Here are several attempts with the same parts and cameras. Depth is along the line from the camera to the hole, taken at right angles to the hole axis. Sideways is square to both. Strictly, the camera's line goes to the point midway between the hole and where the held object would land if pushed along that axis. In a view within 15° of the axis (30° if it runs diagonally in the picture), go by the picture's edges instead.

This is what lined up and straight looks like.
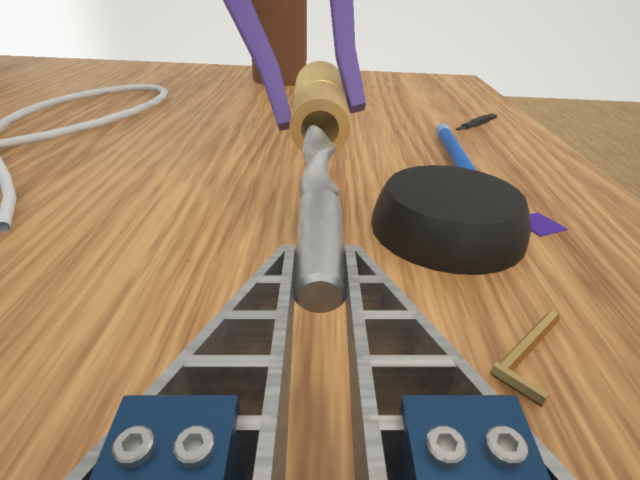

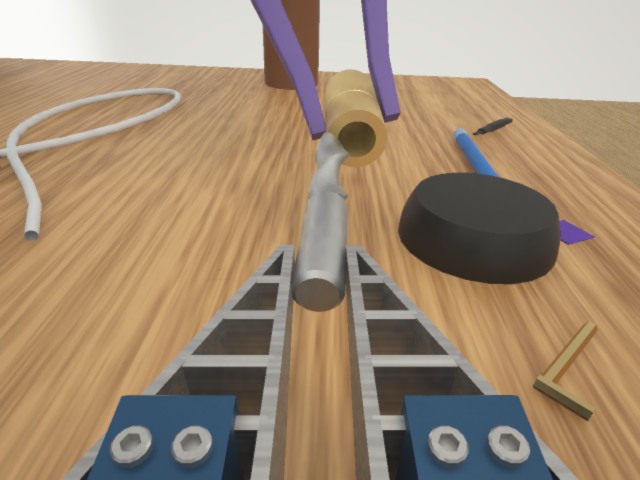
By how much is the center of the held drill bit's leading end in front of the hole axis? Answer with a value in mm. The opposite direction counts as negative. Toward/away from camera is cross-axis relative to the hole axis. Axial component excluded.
1.6
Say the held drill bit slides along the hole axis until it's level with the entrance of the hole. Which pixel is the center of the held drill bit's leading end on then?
[333, 139]

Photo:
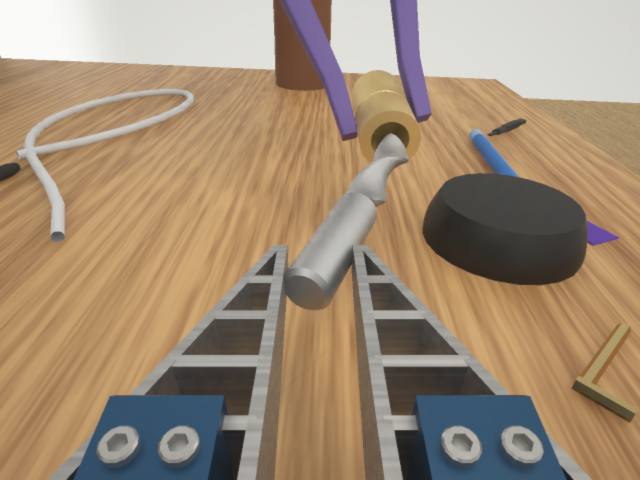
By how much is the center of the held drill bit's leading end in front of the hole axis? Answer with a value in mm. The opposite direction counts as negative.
1.2
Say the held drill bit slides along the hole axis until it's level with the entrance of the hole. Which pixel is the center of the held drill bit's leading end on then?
[393, 136]

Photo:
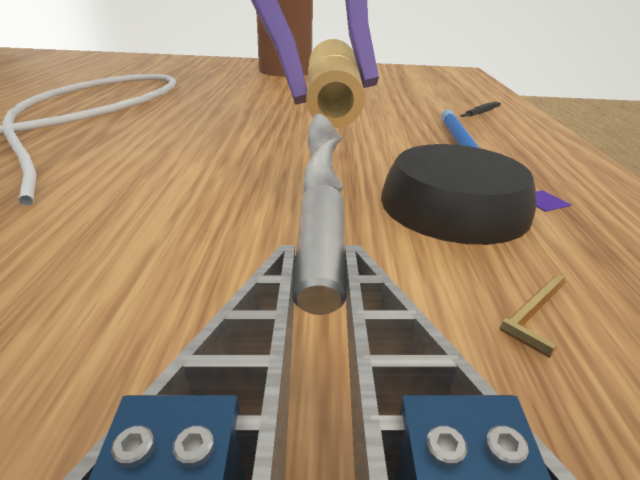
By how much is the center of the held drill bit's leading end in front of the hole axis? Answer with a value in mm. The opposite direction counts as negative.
-1.7
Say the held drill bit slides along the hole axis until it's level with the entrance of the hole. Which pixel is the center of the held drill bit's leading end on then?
[324, 104]

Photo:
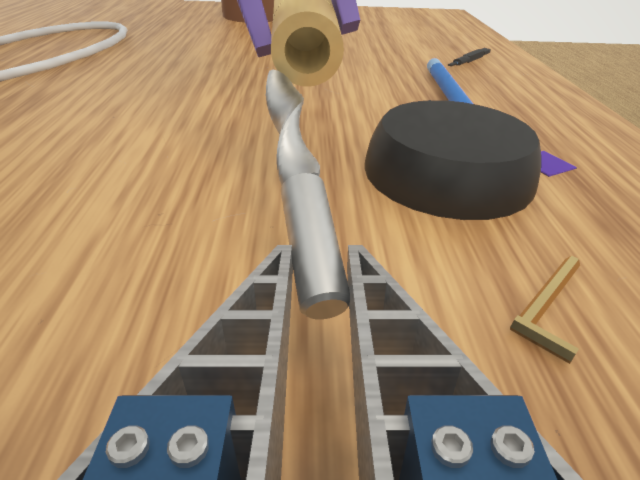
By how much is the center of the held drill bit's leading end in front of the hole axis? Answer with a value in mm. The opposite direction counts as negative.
-10.0
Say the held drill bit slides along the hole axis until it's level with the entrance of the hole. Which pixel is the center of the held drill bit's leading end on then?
[281, 80]

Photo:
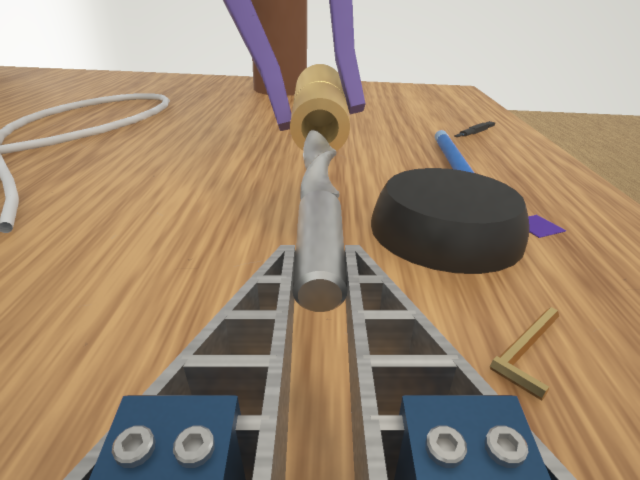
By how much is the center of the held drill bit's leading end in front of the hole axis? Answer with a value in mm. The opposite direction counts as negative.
-1.7
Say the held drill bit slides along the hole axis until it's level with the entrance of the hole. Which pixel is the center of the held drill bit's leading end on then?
[319, 132]

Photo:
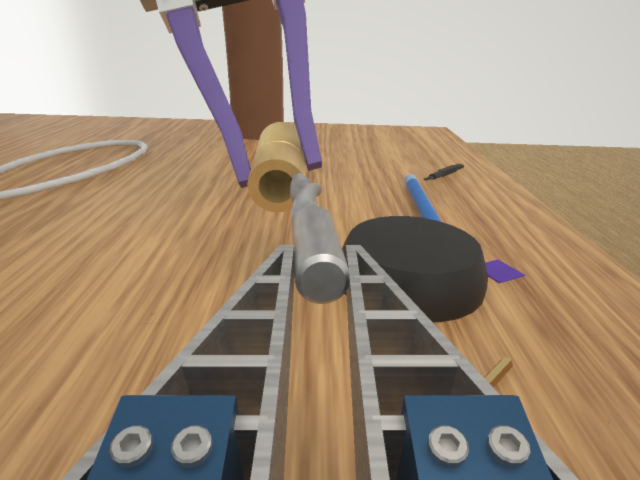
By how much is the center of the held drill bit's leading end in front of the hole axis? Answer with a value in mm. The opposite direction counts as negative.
4.9
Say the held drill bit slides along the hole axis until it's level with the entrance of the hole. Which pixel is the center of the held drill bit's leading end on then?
[305, 178]

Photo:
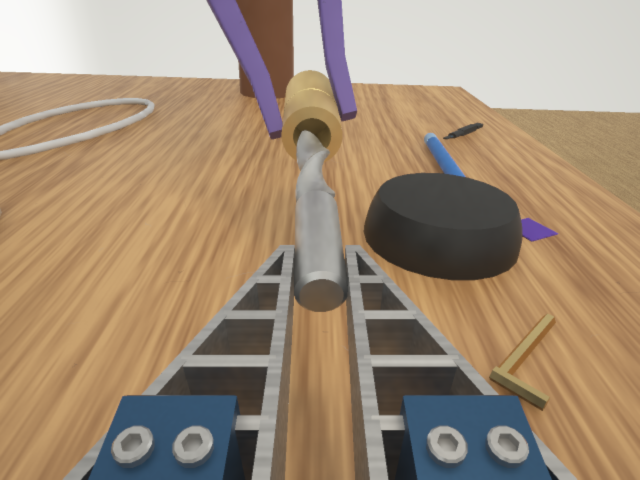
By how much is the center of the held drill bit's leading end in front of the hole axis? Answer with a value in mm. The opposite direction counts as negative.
0.0
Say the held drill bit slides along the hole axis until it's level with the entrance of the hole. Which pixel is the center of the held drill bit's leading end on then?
[312, 136]
